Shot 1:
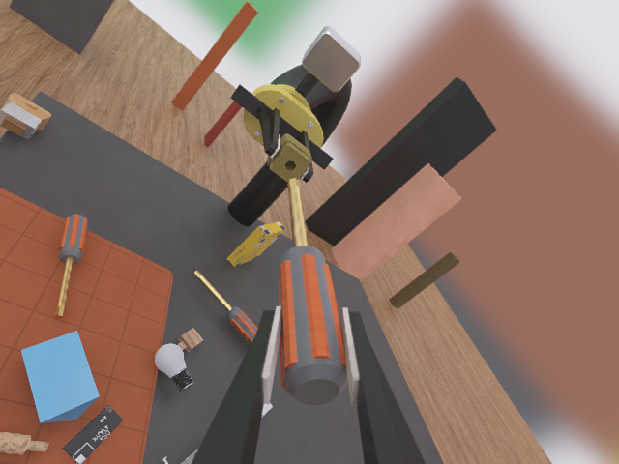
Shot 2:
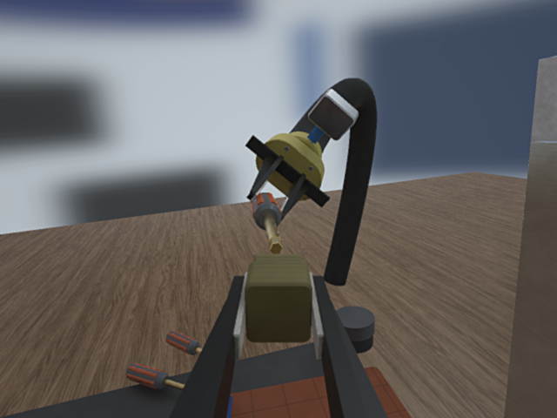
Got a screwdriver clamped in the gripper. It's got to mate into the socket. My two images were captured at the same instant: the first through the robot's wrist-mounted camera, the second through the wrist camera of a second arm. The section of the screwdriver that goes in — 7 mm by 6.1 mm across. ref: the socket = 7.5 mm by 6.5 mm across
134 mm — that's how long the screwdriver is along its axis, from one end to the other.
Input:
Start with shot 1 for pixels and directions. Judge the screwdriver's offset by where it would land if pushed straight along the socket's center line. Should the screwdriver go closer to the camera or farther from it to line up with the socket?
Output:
Closer
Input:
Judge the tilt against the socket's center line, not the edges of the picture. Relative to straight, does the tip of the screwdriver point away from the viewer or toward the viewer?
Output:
toward
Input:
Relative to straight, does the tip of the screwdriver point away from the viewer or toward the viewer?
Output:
toward
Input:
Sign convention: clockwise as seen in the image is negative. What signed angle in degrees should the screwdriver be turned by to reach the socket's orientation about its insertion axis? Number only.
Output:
-22
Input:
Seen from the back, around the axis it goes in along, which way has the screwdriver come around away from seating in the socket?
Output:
Counterclockwise
